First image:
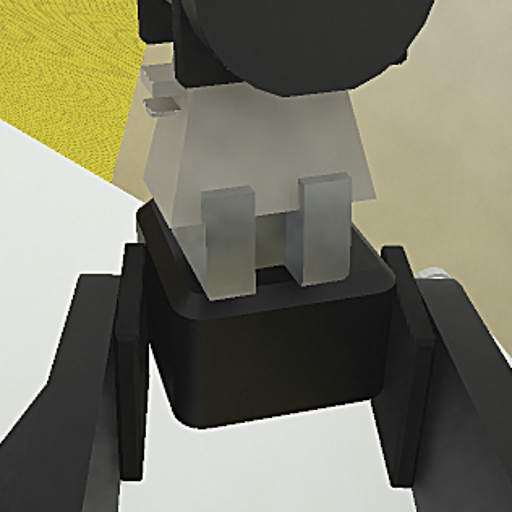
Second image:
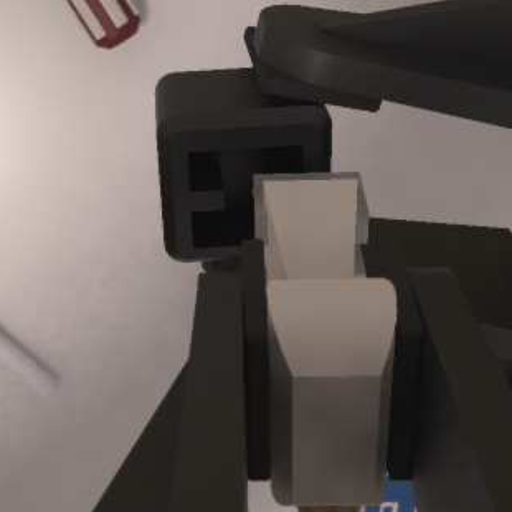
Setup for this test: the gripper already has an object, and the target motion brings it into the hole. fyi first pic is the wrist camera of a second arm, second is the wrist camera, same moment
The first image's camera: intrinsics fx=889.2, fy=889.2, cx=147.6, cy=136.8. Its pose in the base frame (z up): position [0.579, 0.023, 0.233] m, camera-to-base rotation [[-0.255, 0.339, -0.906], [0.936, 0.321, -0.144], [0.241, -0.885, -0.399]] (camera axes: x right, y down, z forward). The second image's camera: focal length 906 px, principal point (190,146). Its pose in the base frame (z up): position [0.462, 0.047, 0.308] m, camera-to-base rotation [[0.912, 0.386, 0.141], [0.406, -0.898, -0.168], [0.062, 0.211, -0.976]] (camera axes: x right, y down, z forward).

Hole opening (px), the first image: (251,230)
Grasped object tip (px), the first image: (255,257)
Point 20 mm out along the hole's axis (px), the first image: (256,61)
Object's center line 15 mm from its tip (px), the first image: (254,118)
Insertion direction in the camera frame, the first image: [0.02, 0.90, 0.44]
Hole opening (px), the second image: (246,198)
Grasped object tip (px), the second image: (305,215)
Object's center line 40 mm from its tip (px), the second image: (333,431)
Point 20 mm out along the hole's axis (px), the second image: (264,284)
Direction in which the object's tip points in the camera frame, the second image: [0.04, -0.47, 0.88]
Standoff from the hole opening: 2 mm
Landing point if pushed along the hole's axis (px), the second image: (303,208)
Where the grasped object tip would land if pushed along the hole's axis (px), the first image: (254,272)
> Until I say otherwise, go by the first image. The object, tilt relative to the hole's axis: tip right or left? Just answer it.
Right
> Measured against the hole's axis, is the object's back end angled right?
No
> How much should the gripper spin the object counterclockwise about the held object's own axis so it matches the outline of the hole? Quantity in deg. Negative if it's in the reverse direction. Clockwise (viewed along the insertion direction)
0
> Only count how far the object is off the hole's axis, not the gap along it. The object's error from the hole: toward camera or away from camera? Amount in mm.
Toward camera, 8 mm.
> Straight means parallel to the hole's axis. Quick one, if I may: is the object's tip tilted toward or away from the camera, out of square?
Toward
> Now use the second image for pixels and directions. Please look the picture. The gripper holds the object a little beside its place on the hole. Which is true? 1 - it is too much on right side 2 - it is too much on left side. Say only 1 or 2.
1
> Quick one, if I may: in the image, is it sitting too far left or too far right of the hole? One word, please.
right
